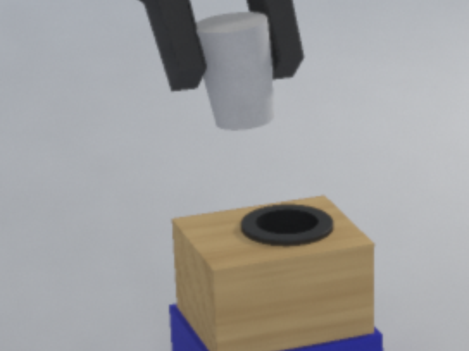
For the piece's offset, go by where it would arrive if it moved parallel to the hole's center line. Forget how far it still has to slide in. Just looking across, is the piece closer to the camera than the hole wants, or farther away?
closer
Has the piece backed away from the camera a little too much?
No
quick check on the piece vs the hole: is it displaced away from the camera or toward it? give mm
toward the camera, 38.8 mm
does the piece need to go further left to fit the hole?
no
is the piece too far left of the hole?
yes
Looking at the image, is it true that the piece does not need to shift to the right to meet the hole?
No
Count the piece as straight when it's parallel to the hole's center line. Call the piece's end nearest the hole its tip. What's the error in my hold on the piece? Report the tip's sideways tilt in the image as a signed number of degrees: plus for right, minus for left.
6°
